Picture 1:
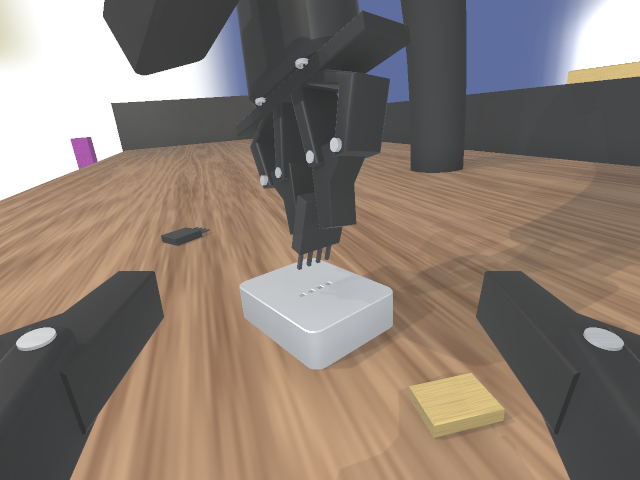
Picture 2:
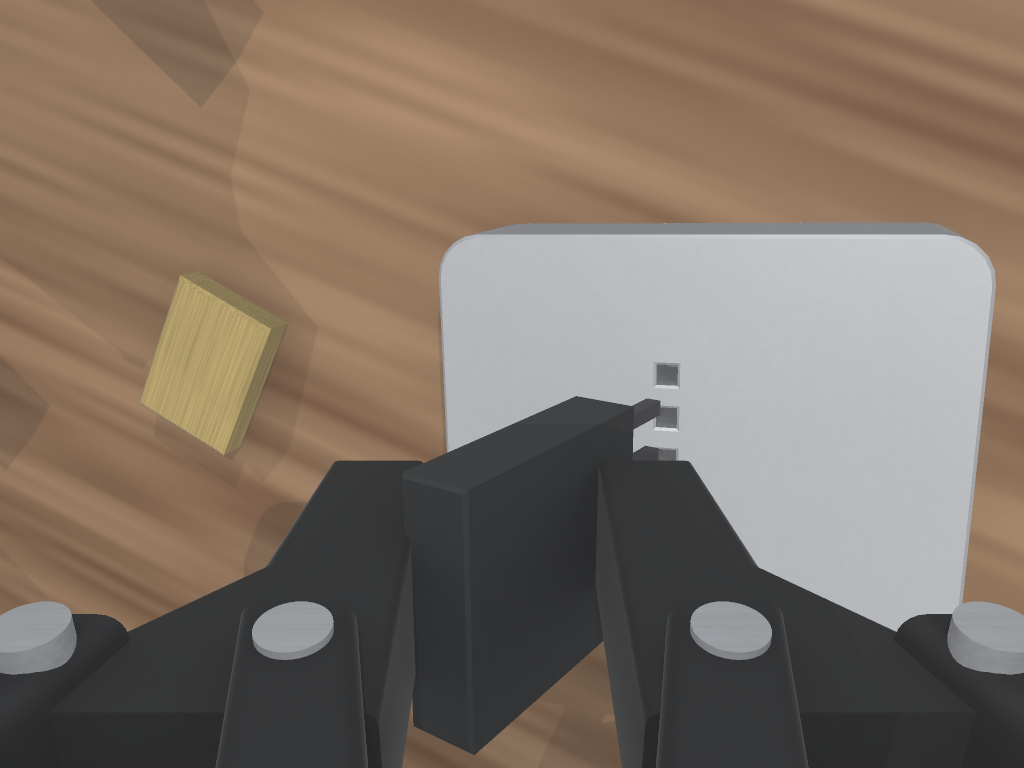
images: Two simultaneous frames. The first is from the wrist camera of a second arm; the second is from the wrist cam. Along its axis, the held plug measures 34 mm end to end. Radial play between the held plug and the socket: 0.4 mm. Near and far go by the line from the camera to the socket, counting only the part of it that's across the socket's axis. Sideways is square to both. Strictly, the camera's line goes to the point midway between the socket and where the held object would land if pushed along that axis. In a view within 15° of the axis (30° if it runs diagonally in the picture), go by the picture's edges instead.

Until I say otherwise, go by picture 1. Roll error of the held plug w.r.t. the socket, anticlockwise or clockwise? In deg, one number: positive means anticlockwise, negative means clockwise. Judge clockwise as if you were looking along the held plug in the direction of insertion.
-1

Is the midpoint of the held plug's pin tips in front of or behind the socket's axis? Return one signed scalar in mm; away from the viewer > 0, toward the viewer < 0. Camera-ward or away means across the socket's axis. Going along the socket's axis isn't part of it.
0.4

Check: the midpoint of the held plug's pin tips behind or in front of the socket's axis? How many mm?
behind, 0.4 mm

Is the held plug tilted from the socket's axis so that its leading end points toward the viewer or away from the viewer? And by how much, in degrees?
away, 14 deg

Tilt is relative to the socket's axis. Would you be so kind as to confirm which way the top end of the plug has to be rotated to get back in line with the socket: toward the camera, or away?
Away

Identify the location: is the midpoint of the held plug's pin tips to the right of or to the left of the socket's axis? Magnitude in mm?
0.0 mm

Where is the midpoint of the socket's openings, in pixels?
[315, 288]

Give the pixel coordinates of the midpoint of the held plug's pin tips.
[313, 263]

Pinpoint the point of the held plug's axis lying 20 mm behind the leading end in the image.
[319, 225]

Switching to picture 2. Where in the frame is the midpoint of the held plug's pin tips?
[651, 477]

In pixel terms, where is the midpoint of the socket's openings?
[665, 439]

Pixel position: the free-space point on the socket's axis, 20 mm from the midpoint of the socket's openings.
[635, 501]

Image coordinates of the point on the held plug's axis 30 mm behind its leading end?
[472, 594]

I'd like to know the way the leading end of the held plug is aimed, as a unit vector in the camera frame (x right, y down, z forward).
[0.58, -0.22, 0.78]

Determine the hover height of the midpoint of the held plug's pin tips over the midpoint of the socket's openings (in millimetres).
12.3 mm

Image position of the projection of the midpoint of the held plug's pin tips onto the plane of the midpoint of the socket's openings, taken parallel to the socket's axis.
[667, 441]

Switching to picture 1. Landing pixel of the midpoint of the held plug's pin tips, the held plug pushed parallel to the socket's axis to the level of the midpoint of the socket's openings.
[315, 288]

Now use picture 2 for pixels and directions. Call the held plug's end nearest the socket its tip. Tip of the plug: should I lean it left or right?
Left.

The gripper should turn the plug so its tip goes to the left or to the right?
So the tip goes to the left.
